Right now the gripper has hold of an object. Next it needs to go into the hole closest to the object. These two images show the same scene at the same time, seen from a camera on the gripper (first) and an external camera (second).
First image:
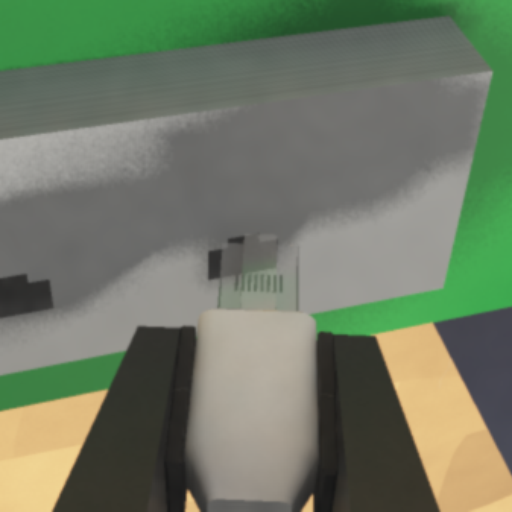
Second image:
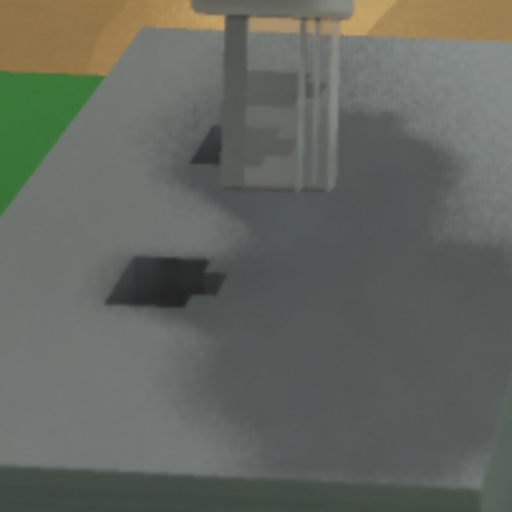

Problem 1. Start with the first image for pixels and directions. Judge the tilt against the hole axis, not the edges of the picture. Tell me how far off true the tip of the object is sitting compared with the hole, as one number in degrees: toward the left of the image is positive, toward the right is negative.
-16°
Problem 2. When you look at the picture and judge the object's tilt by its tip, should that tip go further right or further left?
The tip should go further left.
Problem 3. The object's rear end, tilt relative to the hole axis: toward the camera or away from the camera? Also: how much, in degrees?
toward, 4°
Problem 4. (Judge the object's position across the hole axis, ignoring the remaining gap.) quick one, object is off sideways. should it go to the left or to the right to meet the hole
to the left
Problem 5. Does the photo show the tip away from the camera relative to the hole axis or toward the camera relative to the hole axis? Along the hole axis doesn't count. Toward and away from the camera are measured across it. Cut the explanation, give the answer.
toward
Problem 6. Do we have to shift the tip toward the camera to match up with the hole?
no
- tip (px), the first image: (260, 257)
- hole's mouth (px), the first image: (243, 259)
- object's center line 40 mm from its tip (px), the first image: (249, 501)
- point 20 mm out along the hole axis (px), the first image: (275, 353)
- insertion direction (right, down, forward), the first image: [-0.27, -0.60, 0.76]
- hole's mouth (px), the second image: (158, 281)
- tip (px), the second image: (269, 188)
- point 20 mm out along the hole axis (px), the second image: (150, 67)
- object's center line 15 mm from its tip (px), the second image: (273, 16)
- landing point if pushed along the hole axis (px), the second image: (271, 287)
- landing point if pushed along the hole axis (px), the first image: (245, 216)
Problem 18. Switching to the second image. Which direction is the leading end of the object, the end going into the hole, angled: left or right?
left
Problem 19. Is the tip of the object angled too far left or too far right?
Too far left
